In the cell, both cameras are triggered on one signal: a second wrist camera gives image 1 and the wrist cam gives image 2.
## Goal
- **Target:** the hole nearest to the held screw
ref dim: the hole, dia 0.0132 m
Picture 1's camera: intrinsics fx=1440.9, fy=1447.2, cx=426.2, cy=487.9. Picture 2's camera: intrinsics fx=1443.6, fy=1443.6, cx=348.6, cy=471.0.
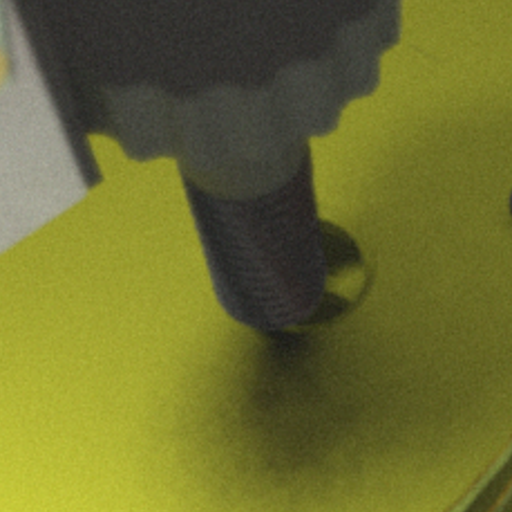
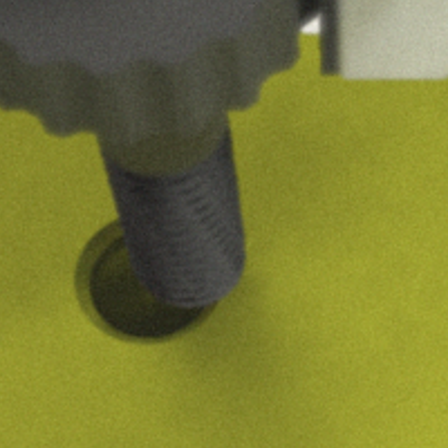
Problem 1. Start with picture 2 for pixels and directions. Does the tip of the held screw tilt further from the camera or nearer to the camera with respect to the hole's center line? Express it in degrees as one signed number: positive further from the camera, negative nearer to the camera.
0.0
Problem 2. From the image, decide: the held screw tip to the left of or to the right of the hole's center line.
Right
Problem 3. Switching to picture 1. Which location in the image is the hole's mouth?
(302, 264)
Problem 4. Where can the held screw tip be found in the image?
(270, 281)
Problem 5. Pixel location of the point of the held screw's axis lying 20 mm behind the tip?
(247, 173)
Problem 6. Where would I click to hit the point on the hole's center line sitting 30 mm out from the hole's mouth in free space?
(274, 90)
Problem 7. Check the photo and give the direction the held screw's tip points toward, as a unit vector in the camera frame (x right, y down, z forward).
[0.00, 0.35, 0.94]
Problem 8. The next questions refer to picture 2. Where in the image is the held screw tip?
(190, 258)
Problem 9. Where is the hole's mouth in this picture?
(149, 276)
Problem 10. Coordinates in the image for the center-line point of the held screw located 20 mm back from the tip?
(167, 149)
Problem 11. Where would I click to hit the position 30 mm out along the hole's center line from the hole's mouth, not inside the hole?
(104, 106)
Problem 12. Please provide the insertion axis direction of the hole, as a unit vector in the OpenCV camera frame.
[0.00, 0.35, 0.94]
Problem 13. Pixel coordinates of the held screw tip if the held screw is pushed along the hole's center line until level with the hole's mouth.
(192, 270)
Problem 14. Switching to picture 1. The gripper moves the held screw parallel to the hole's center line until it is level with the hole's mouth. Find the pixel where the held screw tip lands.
(272, 292)
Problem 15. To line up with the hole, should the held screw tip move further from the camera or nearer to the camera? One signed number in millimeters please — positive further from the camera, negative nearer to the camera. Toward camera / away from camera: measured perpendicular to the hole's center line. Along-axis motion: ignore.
2.7
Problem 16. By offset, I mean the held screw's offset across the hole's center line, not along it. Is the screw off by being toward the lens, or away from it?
Toward the lens, 2.7 mm.
